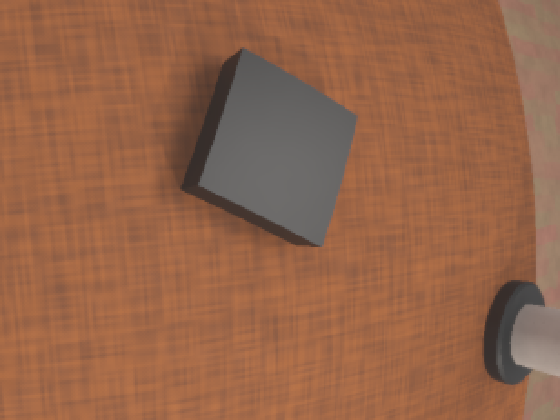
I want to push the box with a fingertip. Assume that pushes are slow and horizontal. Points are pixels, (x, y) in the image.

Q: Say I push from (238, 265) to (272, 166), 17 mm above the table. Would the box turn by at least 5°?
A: No
